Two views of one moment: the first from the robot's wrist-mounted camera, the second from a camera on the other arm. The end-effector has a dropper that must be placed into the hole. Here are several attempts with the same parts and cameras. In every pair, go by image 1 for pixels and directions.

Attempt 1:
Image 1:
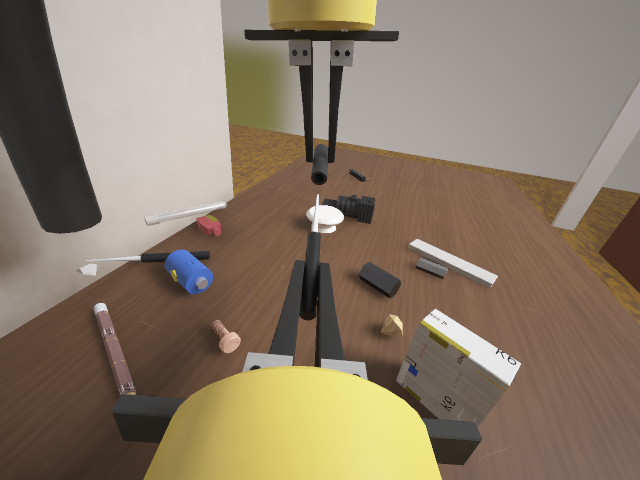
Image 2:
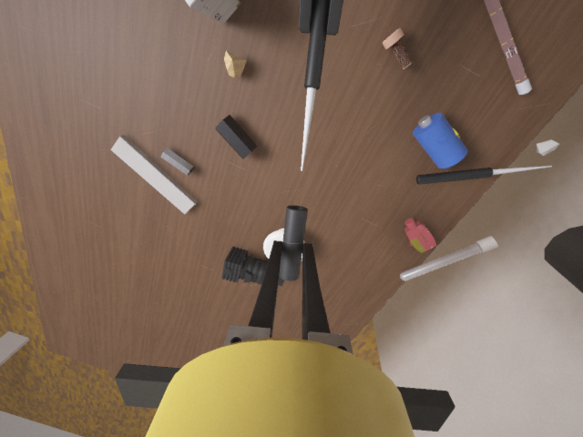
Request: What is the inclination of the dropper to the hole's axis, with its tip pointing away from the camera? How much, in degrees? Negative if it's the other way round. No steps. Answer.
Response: 0.0
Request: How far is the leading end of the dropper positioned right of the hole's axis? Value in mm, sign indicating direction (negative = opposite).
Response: 0
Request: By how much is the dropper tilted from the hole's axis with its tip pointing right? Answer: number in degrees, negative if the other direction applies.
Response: 0.0
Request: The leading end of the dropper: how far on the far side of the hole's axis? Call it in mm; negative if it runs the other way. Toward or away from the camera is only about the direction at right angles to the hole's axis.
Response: 0
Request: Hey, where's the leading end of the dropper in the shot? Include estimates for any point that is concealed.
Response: [317, 194]
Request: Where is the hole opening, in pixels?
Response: [319, 178]
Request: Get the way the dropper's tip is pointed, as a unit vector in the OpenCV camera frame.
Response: [0.04, -0.71, 0.71]

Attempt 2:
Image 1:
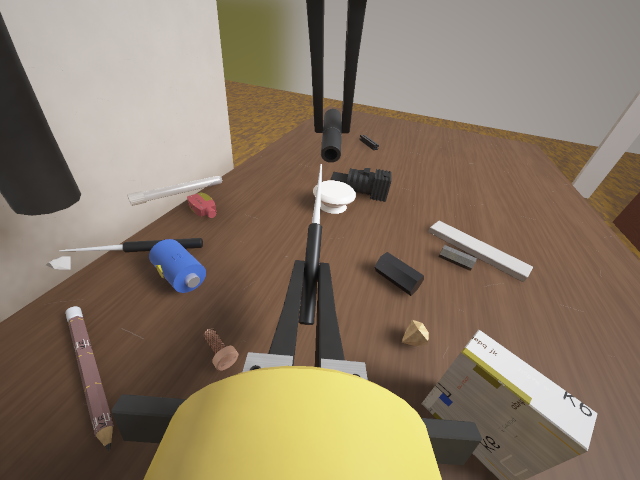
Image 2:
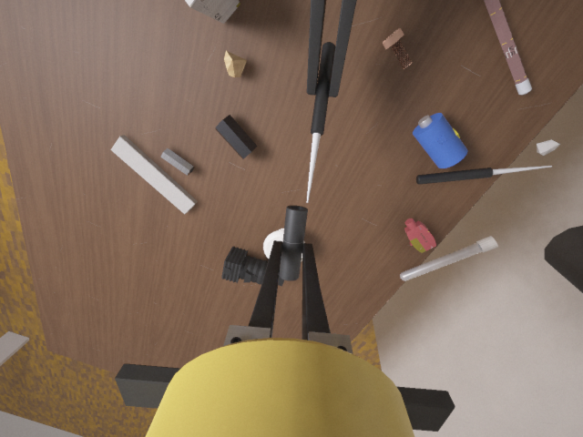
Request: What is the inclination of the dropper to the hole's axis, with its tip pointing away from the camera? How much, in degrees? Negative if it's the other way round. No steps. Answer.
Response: -17.8
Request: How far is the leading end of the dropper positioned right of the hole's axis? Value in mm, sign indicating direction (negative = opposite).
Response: -7
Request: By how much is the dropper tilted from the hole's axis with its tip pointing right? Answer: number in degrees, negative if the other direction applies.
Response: 0.9
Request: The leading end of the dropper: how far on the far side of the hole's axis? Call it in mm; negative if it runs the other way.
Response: 7
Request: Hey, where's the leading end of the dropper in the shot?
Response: [321, 164]
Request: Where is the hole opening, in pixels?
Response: [330, 154]
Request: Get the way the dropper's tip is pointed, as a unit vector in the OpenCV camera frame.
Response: [0.08, -0.94, 0.34]

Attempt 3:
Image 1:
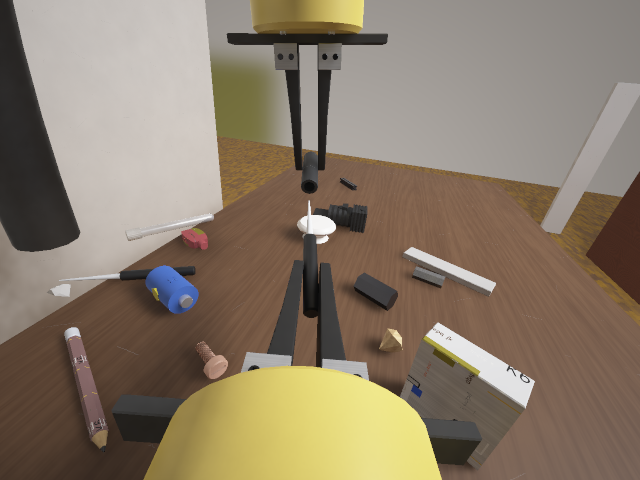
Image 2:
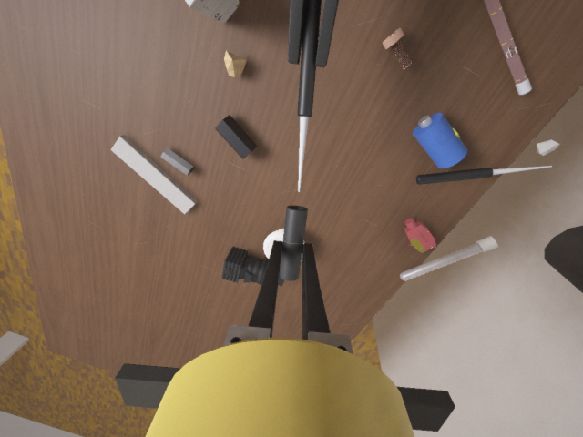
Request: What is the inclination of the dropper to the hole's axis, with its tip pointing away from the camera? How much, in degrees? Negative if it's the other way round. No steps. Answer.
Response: 2.7
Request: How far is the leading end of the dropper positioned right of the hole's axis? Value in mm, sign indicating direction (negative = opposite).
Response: 0
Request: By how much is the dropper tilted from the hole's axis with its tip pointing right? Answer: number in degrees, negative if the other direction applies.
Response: -2.5
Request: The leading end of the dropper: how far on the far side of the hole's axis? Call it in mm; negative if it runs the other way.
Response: 8
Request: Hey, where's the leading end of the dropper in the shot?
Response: [309, 200]
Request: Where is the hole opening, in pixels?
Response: [309, 186]
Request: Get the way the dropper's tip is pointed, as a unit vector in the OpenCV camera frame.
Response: [-0.04, -0.65, 0.76]

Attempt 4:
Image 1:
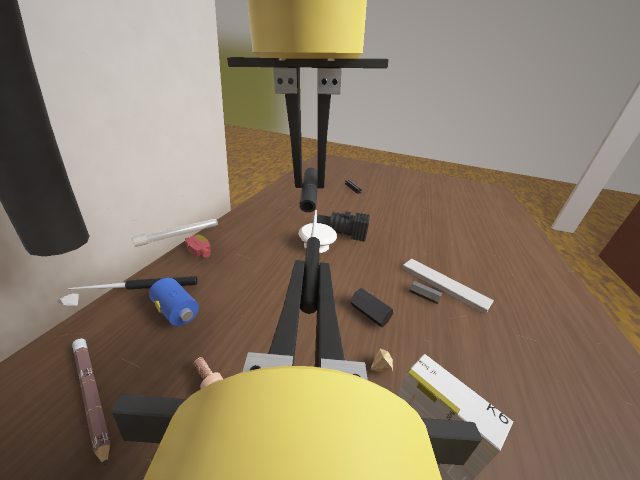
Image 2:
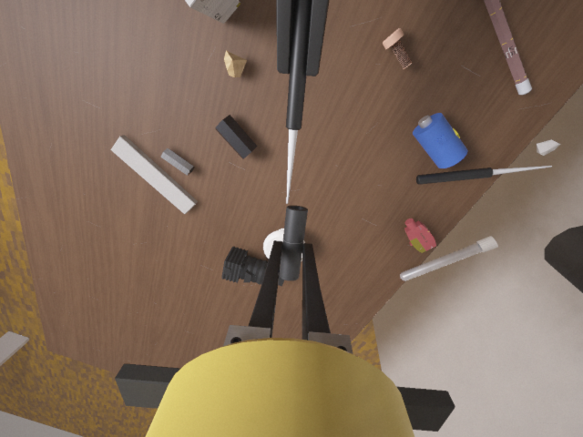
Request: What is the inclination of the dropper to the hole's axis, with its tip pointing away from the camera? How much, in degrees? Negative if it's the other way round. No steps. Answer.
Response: 11.6
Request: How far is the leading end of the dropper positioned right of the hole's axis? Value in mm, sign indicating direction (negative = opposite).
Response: 8
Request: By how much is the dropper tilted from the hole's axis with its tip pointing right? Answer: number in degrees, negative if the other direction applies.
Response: -0.1
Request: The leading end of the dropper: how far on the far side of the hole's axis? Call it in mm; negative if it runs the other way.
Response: 2
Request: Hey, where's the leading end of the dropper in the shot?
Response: [315, 210]
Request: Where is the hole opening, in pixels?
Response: [307, 206]
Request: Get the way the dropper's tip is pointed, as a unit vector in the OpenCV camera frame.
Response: [0.02, -0.55, 0.83]

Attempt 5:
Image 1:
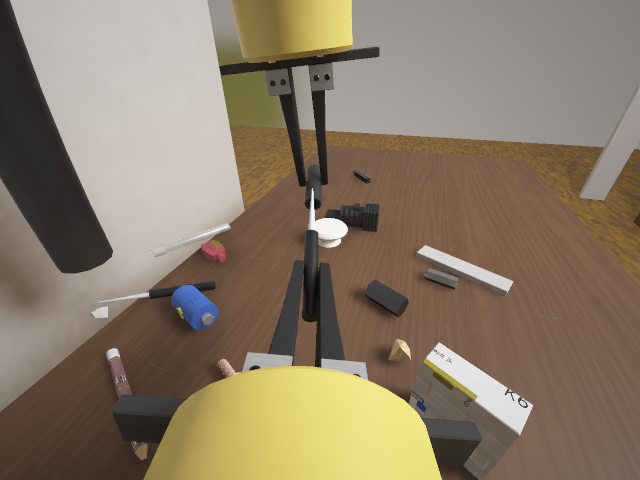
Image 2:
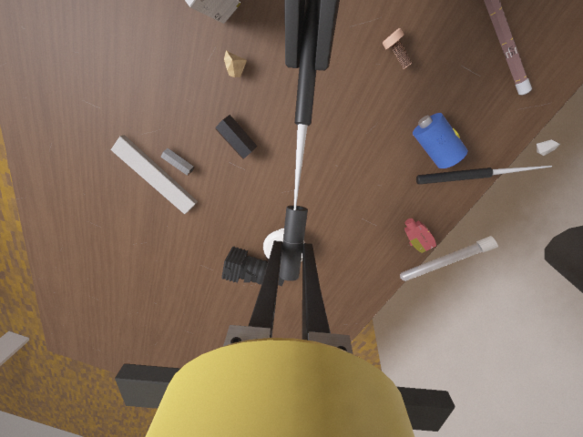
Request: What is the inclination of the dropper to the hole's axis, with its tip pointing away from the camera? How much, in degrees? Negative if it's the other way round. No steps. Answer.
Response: -2.5
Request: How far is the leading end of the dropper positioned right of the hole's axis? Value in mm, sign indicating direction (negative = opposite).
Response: -1
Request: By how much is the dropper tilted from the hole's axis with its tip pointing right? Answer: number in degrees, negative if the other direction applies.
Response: -1.9
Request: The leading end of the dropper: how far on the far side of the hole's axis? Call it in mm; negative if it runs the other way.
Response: -19
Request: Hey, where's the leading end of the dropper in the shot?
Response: [312, 188]
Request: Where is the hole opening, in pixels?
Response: [312, 204]
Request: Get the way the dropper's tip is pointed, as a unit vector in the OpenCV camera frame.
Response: [-0.01, -0.76, 0.65]

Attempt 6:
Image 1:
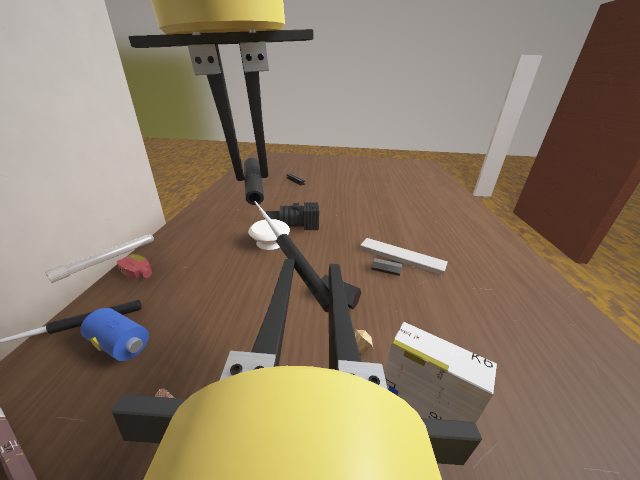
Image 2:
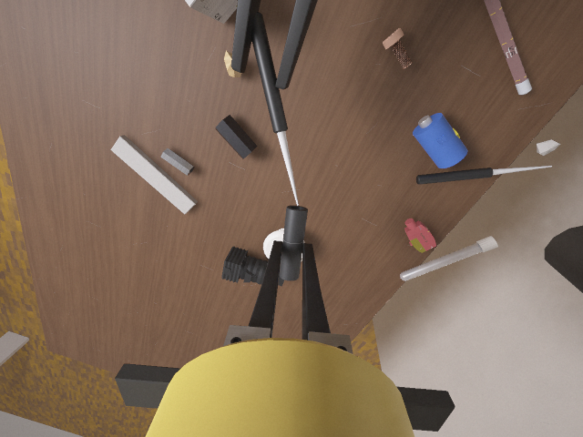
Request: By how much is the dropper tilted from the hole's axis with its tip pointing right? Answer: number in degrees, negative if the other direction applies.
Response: -19.3
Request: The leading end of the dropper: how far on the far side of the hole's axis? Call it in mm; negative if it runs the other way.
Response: 3
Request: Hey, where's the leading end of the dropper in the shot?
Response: [255, 201]
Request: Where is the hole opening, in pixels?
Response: [254, 197]
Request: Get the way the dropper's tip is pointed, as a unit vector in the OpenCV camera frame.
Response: [-0.52, -0.61, 0.60]
